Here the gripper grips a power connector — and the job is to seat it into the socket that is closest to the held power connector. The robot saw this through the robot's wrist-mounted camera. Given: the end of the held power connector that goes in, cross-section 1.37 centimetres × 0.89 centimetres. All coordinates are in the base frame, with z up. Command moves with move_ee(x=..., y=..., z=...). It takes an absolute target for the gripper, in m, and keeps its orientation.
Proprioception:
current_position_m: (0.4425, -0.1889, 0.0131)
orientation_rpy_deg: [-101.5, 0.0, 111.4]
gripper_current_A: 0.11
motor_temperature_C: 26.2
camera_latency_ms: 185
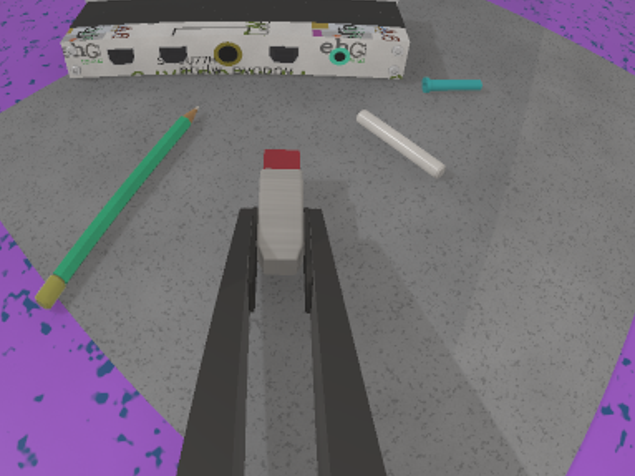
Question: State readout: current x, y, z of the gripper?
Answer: (0.4425, -0.1889, 0.0131)
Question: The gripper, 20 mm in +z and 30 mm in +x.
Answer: move_ee(x=0.4725, y=-0.1889, z=0.0331)
